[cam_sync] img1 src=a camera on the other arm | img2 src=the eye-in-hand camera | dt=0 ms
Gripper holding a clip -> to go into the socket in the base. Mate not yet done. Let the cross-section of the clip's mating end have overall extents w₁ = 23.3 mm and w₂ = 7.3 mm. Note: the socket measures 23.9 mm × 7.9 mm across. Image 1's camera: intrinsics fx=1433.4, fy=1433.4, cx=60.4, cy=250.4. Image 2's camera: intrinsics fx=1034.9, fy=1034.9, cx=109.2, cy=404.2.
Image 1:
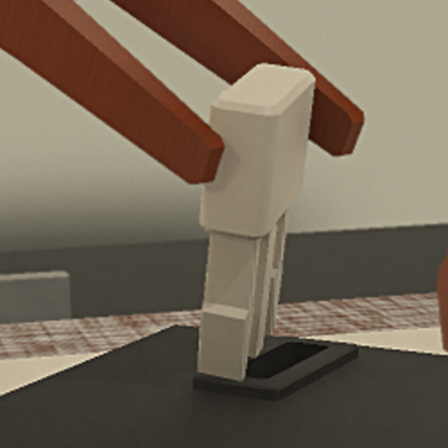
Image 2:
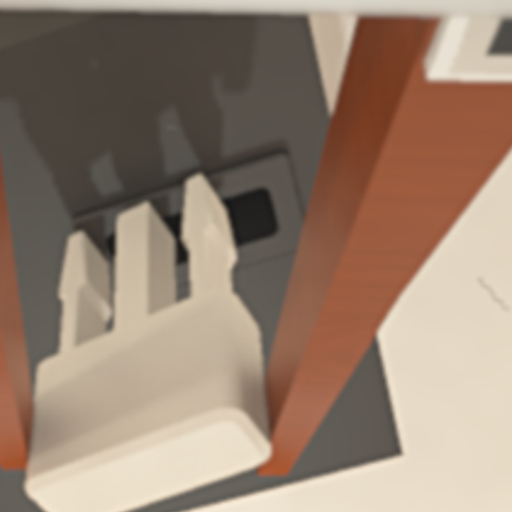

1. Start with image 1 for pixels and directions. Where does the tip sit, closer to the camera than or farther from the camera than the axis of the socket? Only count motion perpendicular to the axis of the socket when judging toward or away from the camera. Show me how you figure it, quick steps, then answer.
Image 1: tip at [236, 350], socket at [278, 359]
Image 2: tip at [146, 225], socket at [192, 235]
Let g be the gap along the axis, d the offset away from image 1's camera, and s the offset to the right in image 1
s ≈ -6.6 mm
In image 1 it looks 1.4 mm out along the axis: 0.97 g + 0.25 d = 1.4
In image 2 it looks -6.0 mm across the axis (right is positive): 0.83 d + 0.56 s = -6.0
Solving: g = 2.2 mm, d = -2.8 mm
So: Closer
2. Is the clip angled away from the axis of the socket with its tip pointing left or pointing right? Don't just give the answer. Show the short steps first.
Tip at [236, 350]
30 mm back along its center line: [256, 172]
If it were straight, that would be at [233, 164]
The difference has a component of 22.6 px right
At about 6.51 px/mm, that's 22.6 / 6.51 = 3.5 mm
Its back end leans asin(3.5 / 30) = 7° that way, so its tip points left
So: Left
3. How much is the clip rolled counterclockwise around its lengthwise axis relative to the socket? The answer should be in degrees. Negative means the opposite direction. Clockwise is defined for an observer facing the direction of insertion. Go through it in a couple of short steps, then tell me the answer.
Across its tip, its midline runs from [214, 346] to [258, 355]
Matched to the socket, that would run from [216, 344] to [257, 357]
So it's rolled about 13° counterclockwise
So: +13
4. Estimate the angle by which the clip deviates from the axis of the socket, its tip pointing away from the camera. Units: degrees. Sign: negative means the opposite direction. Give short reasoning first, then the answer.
If it were straight, the clip would be seen about 76° from end-on
It's seen about 65° from end-on
Its back end leans 76 - 65 = 11° closer to the camera, so its tip points farther from the camera
So: +11
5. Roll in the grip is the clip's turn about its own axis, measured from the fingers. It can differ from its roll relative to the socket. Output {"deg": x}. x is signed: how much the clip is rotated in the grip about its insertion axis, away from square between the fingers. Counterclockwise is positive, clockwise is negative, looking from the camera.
{"deg": 32}
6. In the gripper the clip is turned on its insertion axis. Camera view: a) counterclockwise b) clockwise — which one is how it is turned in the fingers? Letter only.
a
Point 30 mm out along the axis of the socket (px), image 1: [276, 175]
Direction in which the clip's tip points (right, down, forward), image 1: [-0.05, 0.93, 0.36]
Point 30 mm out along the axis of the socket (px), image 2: [213, 350]
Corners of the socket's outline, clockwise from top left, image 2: [102, 236], [268, 184], [281, 234], [120, 283]
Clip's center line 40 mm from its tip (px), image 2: [145, 449]
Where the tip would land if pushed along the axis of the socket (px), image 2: [145, 218]
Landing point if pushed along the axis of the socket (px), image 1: [236, 363]
